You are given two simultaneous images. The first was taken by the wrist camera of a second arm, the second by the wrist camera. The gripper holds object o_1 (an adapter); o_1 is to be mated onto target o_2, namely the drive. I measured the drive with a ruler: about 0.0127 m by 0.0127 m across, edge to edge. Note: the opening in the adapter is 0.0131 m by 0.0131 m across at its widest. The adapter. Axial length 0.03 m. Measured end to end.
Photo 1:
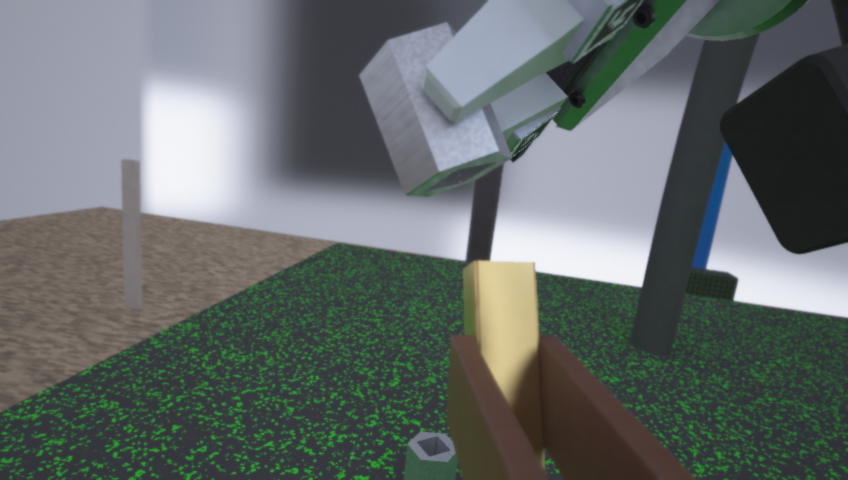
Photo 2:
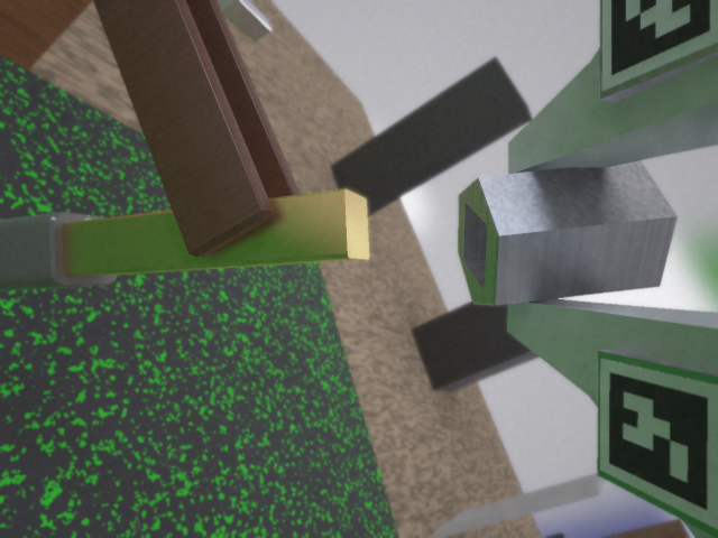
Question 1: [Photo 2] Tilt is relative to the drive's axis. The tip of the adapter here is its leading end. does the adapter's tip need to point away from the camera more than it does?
yes
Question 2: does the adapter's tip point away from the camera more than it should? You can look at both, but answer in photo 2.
no
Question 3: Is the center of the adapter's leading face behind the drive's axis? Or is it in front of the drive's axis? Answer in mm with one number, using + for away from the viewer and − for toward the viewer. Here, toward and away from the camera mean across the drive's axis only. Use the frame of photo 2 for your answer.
6.3
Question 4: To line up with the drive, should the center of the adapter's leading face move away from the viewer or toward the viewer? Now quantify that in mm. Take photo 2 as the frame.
Toward, 6.3 mm
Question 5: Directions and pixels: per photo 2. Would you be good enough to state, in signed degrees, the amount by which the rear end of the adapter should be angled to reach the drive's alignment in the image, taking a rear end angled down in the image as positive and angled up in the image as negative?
+2°
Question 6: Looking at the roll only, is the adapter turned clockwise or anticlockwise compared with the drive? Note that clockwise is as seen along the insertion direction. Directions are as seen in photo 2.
Anticlockwise
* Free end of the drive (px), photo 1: (497, 265)
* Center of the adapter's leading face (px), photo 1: (460, 176)
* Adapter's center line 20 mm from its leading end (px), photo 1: (428, 97)
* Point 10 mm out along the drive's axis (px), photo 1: (496, 219)
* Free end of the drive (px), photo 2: (357, 226)
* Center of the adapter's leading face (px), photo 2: (474, 245)
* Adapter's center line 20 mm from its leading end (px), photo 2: (576, 234)
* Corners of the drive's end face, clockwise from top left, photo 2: (344, 188), (366, 198), (369, 259), (347, 257)
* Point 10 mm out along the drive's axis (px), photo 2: (408, 221)
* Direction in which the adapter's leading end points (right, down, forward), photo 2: [-0.99, 0.11, -0.03]
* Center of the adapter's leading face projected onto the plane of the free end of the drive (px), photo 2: (369, 252)
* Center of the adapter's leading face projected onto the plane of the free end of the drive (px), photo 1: (461, 268)
